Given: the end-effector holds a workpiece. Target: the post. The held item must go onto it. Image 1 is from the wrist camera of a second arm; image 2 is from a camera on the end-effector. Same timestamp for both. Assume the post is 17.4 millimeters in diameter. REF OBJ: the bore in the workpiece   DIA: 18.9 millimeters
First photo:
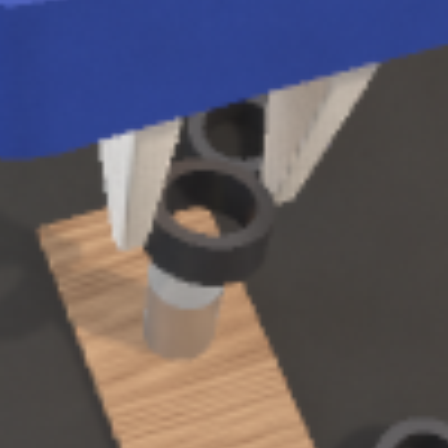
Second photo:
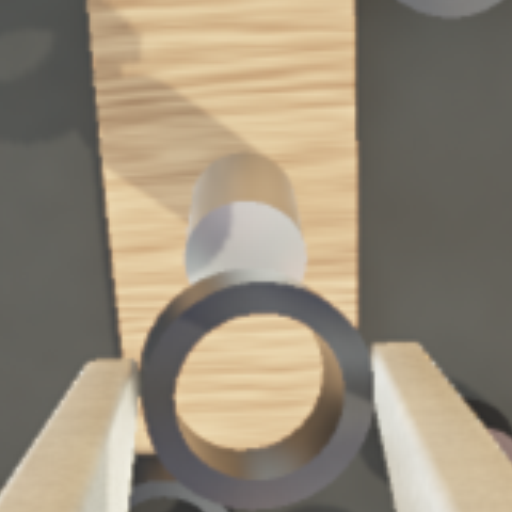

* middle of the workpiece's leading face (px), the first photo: (203, 240)
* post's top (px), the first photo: (187, 274)
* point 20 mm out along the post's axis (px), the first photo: (194, 228)
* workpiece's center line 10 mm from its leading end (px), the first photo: (210, 205)
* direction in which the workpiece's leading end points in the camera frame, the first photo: [-0.07, 0.62, 0.78]
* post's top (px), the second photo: (245, 259)
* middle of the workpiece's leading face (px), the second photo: (246, 375)
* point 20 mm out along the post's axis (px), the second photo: (247, 318)
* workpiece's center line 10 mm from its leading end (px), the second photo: (259, 396)
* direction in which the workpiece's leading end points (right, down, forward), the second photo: [-0.15, -0.25, 0.96]
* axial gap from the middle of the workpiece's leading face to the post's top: 24.4 mm
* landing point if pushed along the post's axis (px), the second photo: (244, 295)
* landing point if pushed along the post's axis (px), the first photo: (194, 295)

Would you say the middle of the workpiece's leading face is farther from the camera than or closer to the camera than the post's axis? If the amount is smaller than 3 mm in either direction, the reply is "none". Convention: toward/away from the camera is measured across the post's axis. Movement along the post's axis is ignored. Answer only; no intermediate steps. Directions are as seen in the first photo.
closer

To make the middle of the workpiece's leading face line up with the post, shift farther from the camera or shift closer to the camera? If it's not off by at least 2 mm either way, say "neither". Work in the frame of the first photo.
farther

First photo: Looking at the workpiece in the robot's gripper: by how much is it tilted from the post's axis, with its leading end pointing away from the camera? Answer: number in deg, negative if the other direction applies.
-16

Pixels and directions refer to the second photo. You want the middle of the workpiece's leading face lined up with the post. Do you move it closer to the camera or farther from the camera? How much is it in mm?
closer, 5.6 mm

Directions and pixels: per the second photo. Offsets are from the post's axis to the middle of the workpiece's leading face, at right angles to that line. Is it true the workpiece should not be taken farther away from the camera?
Yes
